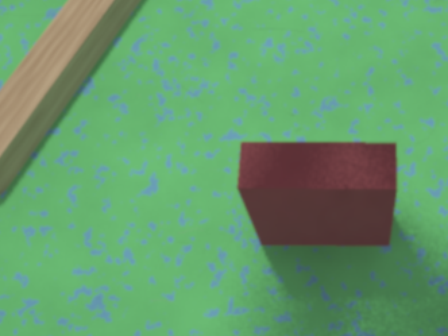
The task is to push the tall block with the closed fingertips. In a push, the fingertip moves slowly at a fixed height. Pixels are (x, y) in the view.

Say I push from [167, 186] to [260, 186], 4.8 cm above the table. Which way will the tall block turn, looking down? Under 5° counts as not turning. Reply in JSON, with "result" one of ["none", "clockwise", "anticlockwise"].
{"result": "none"}
